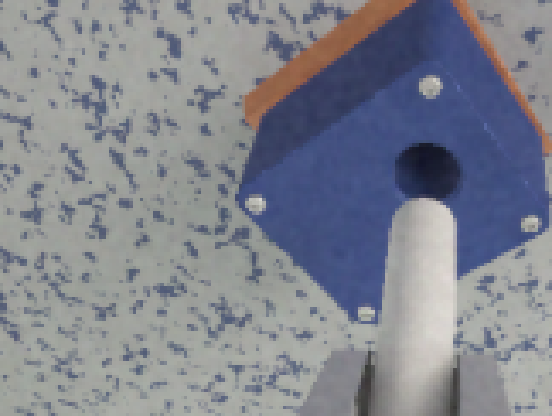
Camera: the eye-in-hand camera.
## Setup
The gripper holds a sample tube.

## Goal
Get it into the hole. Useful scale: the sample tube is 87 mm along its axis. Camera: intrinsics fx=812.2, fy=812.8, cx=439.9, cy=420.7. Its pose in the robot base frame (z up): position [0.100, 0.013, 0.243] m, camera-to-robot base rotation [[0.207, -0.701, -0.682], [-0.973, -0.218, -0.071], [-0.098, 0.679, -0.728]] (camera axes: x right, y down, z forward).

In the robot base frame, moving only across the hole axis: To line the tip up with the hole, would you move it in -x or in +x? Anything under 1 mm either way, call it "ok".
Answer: ok
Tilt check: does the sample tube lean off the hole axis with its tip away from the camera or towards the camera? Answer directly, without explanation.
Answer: Away
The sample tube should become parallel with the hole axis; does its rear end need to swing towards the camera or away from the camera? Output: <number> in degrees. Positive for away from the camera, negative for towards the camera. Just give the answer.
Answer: 6
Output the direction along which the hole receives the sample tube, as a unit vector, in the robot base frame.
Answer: [0.09, 0.10, -0.99]
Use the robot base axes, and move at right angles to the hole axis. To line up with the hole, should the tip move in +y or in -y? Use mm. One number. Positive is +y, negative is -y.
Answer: 0.1
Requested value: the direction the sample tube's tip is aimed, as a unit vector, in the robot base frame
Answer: [-0.02, 0.08, -1.00]
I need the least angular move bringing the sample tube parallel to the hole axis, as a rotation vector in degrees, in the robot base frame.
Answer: [1, -6, -1]
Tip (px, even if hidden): (423, 225)
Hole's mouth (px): (426, 176)
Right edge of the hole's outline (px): (459, 179)
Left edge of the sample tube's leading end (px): (395, 223)
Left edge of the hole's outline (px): (392, 174)
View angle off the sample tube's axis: 29°
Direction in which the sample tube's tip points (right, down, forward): [0.02, -0.68, 0.73]
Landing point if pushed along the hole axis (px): (426, 176)
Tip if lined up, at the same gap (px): (423, 225)
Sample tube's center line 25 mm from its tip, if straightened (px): (419, 292)
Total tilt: 6°
